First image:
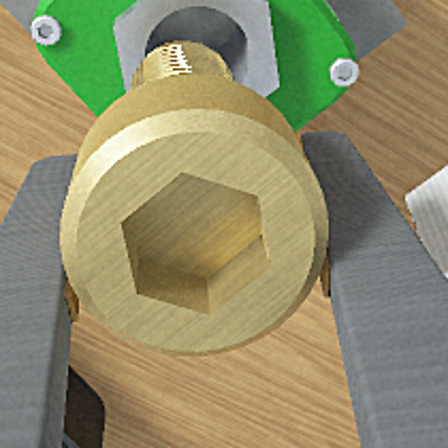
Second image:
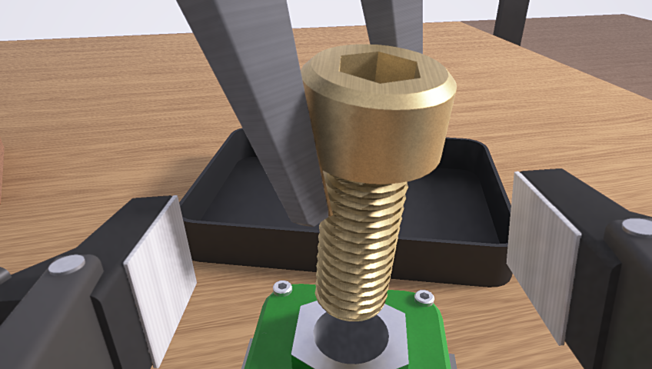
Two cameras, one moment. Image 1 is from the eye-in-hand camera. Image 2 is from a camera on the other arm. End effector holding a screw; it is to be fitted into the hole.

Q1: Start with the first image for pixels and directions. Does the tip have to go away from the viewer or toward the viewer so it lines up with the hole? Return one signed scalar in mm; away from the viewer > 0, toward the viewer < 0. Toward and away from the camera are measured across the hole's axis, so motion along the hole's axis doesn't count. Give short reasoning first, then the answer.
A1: The first image: tip at [182, 90], hole at [197, 57]
The second image: tip at [350, 294], hole at [351, 332]
Let g be the gap along the axis, d the offset away from the first image's camera, and s the offset to the right in the first image
s ≈ -3.2 mm
In the first image it looks 6.1 mm out along the axis: 0.32 g + 0.95 d + 0.03 s = 6.1
In the second image it looks 10.0 mm out along the axis: 0.68 g + 0.45 d - 0.58 s = 10.0
Solving: g = 9.9 mm, d = 3.2 mm
So: -3.2

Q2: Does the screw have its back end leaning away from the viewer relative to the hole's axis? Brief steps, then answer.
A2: Tip at [182, 90]
50 mm back along its center line: [192, 193]
If it were straight, that would be at [184, 225]
The difference has a component of 30.6 px toward the viewer
At about 6.77 px/mm, that's 30.6 / 6.77 = 4.5 mm
Its back end leans asin(4.5 / 50) = 5° that way, so its tip points away from the viewer
So: no

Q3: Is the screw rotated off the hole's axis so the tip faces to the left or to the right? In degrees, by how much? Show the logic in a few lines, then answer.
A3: Tip at [182, 90]
50 mm back along its center line: [192, 193]
If it were straight, that would be at [184, 225]
The difference has a component of 9.1 px to the right
At about 7.63 px/mm, that's 9.1 / 7.63 = 1.2 mm
Its back end leans asin(1.2 / 50) = 1° that way, so its tip points to the left
So: 1 degree left
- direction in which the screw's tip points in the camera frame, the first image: [-0.08, -0.24, 0.97]
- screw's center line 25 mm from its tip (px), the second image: [359, 224]
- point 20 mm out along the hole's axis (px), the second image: [353, 277]
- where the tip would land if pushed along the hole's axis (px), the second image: [349, 320]
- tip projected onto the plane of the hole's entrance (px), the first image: [182, 72]
